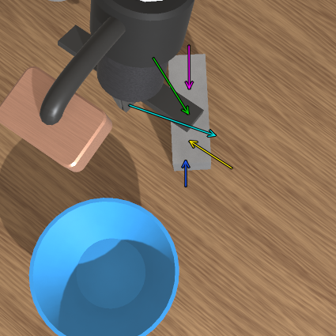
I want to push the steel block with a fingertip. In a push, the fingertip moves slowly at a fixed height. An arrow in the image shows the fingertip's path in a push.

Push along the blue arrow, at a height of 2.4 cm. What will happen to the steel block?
It slides along with almost no turn.

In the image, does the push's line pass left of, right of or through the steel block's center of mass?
Through it

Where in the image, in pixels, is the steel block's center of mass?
[189, 113]

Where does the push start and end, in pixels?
From [185, 186] to [185, 160]
